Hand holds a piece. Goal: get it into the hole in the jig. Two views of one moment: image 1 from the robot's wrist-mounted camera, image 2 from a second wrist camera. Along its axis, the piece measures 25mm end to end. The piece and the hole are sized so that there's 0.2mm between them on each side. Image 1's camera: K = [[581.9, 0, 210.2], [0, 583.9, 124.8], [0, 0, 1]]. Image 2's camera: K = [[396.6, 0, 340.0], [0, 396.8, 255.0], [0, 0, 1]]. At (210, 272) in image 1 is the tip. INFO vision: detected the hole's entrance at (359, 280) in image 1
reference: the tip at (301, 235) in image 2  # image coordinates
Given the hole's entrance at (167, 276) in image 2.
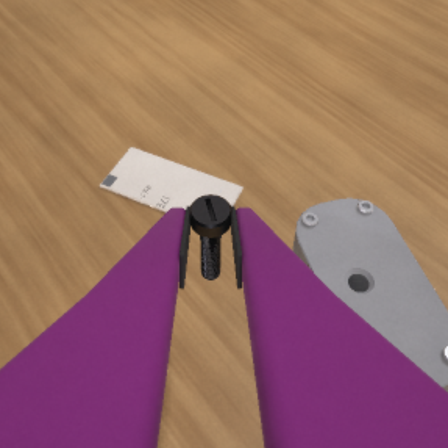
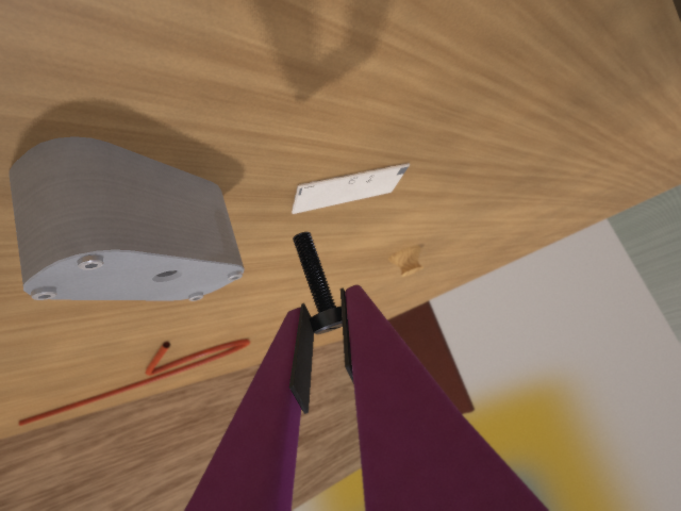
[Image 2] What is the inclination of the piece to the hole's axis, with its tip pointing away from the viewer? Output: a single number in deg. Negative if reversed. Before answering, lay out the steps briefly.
If it were straight, the piece would be seen about 70° from end-on
It's seen about 70° from end-on
Its back end leans 70 - 70 = 0°
=> 0

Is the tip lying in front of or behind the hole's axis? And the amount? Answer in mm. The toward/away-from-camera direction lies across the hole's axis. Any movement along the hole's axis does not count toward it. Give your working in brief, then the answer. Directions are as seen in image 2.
Image 2: tip at (301, 235), hole at (167, 276)
Image 1: tip at (210, 272), hole at (359, 280)
Let g be the gap along the axis, d the offset away from image 2's camera, and s the offset to the right in image 2
s ≈ 35.0 mm
In image 2 it looks -2.9 mm out along the axis: 0.94 g + 0.33 d - 0.05 s = -2.9
In image 1 it looks -10.8 mm out along the axis: 0.57 g + 0.82 d - 0.04 s = -10.8
Solving: g = 3.7 mm, d = -14.0 mm
=> 14.0 mm in front

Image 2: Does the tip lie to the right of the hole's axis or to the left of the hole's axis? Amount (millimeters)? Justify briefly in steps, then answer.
Tip at (301, 235), hole at (167, 276)
Gap along the axis ≈ 3.9 mm
Pushed straight in, it lands at (296, 222)
Its miss has a component of 139.1 px to the right
Scale that way ≈ 3.97 px/mm
Offset = 139.1 / 3.97 = 35.0 mm
=> 35.0 mm right
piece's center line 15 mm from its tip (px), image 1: (210, 235)
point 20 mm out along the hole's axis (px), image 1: (374, 232)
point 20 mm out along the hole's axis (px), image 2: (184, 349)
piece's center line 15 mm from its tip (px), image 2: (320, 290)
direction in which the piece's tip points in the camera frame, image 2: [-0.33, -0.90, 0.27]
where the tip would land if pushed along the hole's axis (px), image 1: (210, 281)
